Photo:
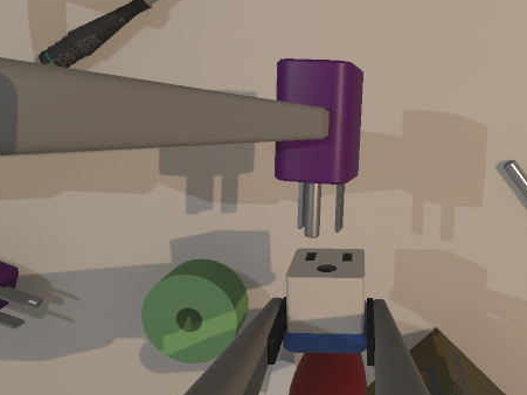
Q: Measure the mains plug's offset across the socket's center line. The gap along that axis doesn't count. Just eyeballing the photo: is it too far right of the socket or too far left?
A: It's too far left.

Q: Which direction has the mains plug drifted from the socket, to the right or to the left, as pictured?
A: It has drifted to the left.

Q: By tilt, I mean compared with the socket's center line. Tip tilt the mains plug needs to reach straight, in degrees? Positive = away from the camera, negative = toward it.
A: +3°

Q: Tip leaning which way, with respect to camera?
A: Toward the camera.

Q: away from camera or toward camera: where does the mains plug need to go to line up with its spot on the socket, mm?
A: away from camera, 2.3 mm

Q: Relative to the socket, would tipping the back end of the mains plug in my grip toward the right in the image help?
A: No

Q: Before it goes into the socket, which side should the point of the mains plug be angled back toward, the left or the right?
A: It should be angled back toward the right.

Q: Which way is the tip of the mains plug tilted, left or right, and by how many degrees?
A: Left, 3 degrees
